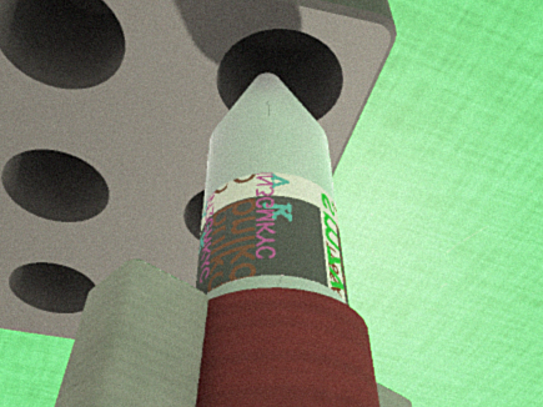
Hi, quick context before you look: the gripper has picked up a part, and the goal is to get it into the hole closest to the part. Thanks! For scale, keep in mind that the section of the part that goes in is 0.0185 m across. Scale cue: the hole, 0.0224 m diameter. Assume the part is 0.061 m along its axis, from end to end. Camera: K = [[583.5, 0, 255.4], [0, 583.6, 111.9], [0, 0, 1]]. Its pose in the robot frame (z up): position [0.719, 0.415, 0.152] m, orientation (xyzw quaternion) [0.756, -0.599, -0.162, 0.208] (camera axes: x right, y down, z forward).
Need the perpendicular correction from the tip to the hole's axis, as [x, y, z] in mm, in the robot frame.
[0.5, -2.1, 0.1]
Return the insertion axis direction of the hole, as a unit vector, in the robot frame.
[0.16, 0.00, -0.99]
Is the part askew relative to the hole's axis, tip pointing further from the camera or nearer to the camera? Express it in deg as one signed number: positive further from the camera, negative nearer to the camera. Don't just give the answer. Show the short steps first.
If it were straight, the part would be seen about 37° from end-on
It's seen about 38° from end-on
Its back end leans 38 - 37 = 1° further from the camera, so its tip points nearer to the camera
=> -1
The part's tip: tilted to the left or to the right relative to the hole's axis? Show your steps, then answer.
Tip at (267, 83)
50 mm back along its center line: (272, 360)
If it were straight, that would be at (259, 355)
The difference has a component of 13.4 px to the right
At about 8.99 px/mm, that's 13.4 / 8.99 = 1.5 mm
Its back end leans asin(1.5 / 50) = 2° that way, so its tip points to the left
=> Left
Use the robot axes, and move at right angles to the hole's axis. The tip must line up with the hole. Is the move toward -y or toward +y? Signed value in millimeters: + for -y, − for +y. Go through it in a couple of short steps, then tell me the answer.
Move to the right ≈ 2.2 mm, along [0.23, -0.97, 0.04]
Move further from the camera ≈ 0.0 mm, along [-0.96, -0.23, -0.16]
y: 2.2 × -0.97 + 0.0 × -0.23 = -2.1 mm
=> 2.1
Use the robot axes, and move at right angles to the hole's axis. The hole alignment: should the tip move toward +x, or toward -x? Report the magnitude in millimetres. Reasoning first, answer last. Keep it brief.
Move to the right ≈ 2.2 mm, along [0.23, -0.97, 0.04]
Move further from the camera ≈ 0.0 mm, along [-0.96, -0.23, -0.16]
x: 2.2 × 0.23 + 0.0 × -0.96 = 0.5 mm
=> 0.5 mm +x
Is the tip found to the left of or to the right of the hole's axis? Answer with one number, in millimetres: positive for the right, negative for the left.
-2.2
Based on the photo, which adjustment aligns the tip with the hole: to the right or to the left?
Right
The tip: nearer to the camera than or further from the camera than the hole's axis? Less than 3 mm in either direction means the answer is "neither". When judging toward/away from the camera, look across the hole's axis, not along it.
neither
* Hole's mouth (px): (279, 83)
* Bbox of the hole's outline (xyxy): [216, 29, 343, 129]
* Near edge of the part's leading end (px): (267, 73)
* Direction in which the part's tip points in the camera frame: [0.00, -0.66, 0.75]
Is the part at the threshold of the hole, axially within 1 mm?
Yes
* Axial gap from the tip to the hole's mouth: 0.2 mm
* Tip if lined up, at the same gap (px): (279, 83)
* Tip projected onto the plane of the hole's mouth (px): (267, 82)
